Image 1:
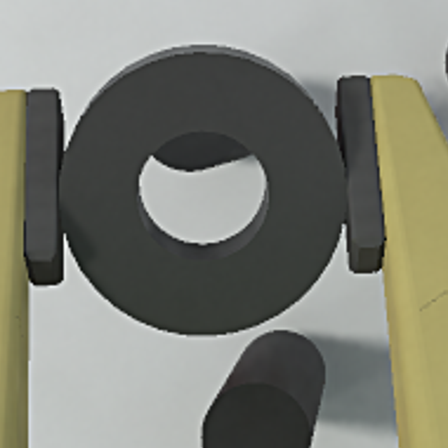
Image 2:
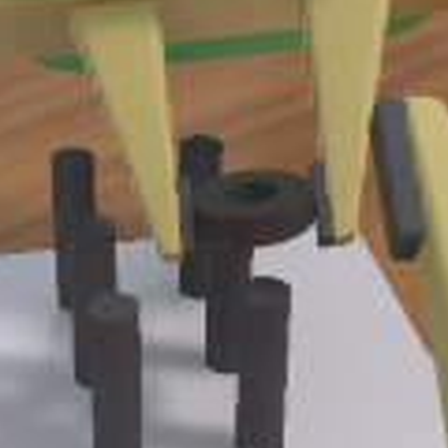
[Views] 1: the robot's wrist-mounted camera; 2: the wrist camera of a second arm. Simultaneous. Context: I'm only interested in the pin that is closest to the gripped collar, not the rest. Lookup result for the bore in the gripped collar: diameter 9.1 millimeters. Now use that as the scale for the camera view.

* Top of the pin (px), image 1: [189, 116]
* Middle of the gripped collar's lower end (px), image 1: [202, 182]
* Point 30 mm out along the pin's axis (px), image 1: [134, 115]
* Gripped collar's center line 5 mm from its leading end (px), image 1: [202, 194]
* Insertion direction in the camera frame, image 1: [0.10, -0.06, 0.99]
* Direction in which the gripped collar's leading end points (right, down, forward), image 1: [-0.01, -0.19, 0.98]
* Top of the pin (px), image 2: [265, 290]
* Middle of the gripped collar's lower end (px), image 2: [254, 223]
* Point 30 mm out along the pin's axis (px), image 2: [272, 132]
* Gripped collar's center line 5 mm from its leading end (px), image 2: [251, 196]
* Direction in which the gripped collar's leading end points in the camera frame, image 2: [0.13, 0.91, 0.40]
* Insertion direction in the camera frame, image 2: [0.03, 0.85, 0.53]
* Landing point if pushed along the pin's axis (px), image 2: [252, 274]
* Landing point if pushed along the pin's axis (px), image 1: [215, 177]
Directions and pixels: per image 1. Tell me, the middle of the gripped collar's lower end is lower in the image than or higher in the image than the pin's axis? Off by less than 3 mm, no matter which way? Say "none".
Lower
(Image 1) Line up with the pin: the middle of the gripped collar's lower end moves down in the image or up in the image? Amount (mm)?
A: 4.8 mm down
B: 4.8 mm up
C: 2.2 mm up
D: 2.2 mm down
B
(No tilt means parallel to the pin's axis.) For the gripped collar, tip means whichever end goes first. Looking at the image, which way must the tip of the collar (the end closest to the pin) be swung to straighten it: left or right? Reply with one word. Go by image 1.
right
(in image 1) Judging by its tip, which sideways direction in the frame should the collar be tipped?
Right
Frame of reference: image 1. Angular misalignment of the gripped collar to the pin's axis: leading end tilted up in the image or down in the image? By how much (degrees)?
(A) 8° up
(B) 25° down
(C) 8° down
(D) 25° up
A
